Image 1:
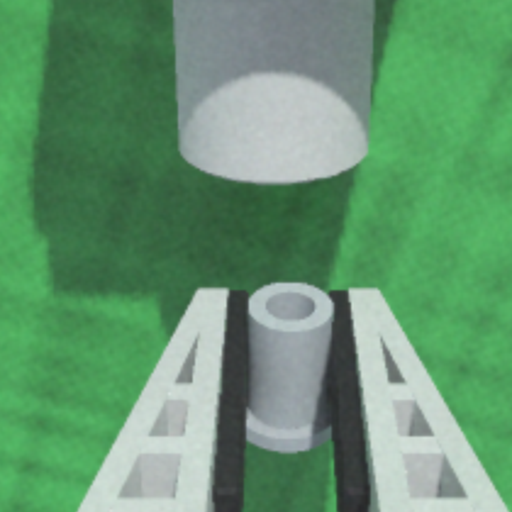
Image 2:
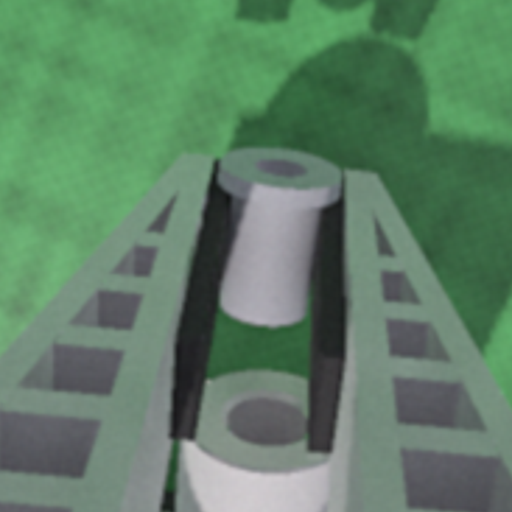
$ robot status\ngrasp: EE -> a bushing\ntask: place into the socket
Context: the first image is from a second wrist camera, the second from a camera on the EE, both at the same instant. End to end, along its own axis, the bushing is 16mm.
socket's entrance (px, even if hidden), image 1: (274, 147)
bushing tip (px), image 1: (290, 306)
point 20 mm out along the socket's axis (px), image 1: (274, 306)
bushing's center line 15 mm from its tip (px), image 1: (286, 407)
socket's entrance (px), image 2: (267, 417)
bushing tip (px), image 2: (263, 305)
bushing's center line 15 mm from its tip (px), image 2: (280, 178)
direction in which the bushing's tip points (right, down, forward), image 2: [-0.14, 0.92, 0.37]
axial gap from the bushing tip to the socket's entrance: 18 mm
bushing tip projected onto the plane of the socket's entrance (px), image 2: (250, 434)
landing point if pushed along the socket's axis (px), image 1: (291, 160)

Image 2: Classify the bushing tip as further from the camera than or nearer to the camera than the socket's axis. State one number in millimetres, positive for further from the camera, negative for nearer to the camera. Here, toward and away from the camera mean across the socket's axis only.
-4

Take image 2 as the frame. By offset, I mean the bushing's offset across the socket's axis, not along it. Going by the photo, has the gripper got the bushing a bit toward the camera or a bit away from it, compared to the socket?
A bit toward the camera, 4 mm.

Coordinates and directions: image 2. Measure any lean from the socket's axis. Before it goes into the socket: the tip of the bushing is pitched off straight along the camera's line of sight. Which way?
Toward the lens

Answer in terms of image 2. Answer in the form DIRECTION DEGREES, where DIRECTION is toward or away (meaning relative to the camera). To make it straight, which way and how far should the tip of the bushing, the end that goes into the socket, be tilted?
away 6
